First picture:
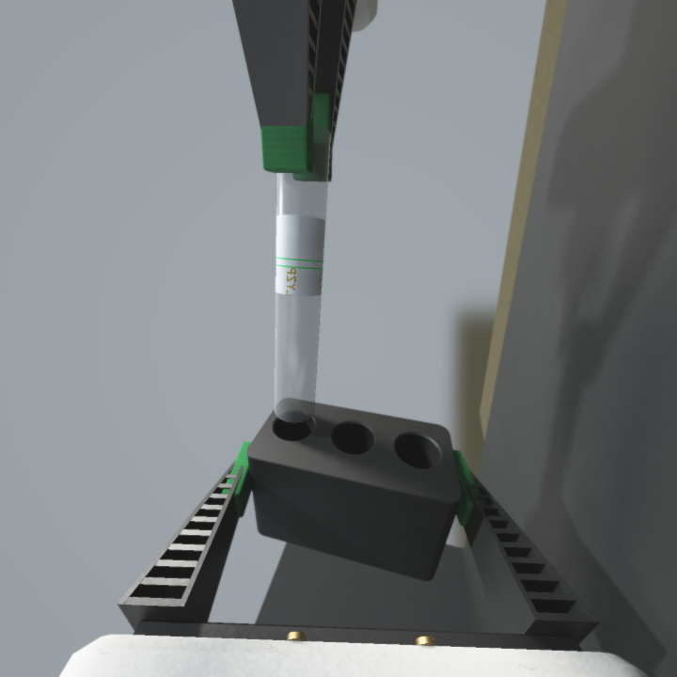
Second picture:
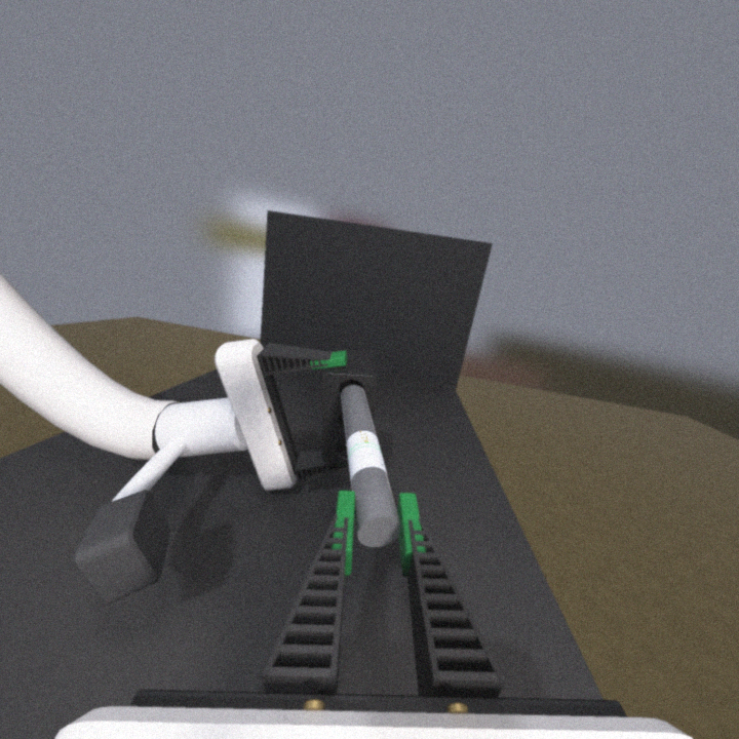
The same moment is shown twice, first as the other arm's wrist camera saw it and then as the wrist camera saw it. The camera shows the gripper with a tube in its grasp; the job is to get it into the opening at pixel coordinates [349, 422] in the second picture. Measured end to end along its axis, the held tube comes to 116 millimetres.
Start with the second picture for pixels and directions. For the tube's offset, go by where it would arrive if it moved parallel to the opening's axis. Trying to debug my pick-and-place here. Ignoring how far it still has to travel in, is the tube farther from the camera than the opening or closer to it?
Closer

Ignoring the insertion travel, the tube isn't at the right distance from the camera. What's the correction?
Move it farther from the camera.

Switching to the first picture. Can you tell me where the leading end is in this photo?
[294, 412]

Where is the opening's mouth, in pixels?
[353, 436]

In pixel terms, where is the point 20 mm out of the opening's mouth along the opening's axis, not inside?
[356, 402]

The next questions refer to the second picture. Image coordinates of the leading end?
[352, 395]

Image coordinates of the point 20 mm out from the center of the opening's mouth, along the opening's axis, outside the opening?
[348, 437]

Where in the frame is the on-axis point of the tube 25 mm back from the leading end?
[356, 413]

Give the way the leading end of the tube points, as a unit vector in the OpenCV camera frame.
[-0.15, -0.43, 0.89]

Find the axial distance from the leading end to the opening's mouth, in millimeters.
6.5

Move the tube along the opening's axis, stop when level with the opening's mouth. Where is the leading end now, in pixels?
[353, 391]

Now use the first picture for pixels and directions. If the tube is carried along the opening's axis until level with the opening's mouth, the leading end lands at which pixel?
[295, 422]
